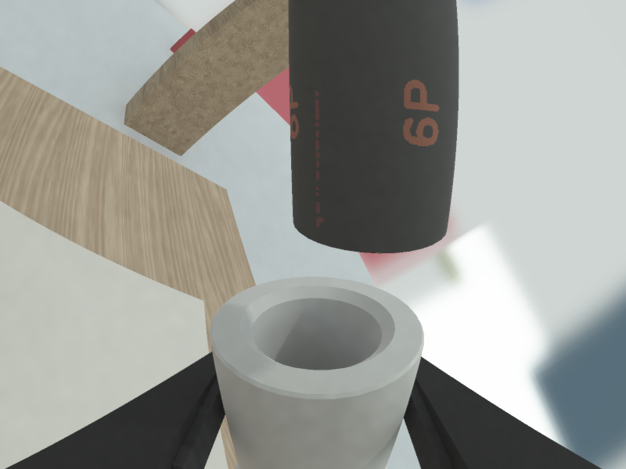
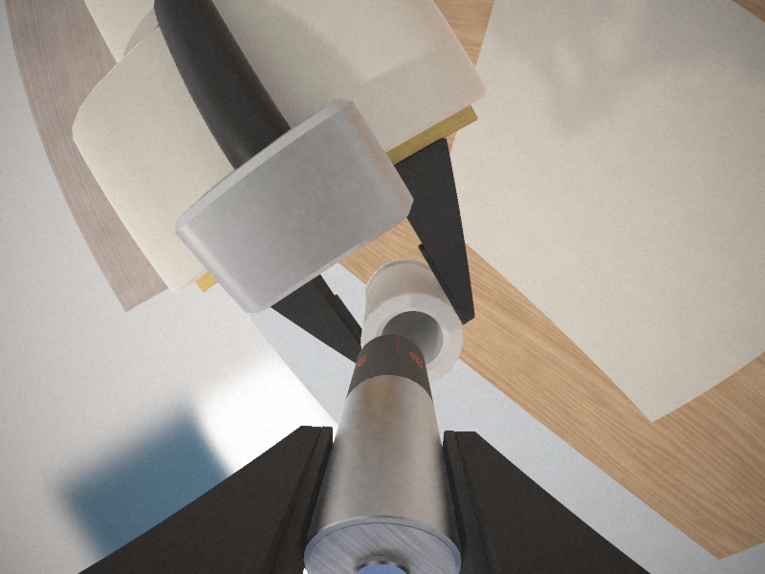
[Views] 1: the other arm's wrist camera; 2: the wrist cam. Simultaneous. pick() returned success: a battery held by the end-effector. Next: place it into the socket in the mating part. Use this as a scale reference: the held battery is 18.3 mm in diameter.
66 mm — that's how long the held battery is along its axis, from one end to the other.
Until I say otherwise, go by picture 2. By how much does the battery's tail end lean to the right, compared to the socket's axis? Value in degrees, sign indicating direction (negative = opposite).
-1
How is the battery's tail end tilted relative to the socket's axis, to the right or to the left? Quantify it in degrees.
1° left
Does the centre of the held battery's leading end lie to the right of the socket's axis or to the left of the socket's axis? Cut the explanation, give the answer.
Left
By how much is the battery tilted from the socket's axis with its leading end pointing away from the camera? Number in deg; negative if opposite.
6
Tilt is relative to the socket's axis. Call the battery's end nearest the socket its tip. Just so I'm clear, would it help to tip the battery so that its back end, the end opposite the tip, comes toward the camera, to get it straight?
No
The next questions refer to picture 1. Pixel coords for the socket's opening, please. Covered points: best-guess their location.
(317, 319)
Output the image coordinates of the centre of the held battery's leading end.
(370, 222)
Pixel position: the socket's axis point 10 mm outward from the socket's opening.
(319, 255)
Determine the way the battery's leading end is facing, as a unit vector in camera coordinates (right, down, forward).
[0.01, 0.93, 0.38]
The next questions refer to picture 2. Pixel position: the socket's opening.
(412, 342)
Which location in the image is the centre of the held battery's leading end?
(390, 366)
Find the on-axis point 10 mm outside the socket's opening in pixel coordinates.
(414, 357)
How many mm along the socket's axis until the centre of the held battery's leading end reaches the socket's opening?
15.7 mm
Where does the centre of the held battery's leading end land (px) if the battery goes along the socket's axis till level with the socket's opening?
(390, 342)
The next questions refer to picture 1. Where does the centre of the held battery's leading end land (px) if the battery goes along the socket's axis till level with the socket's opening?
(359, 332)
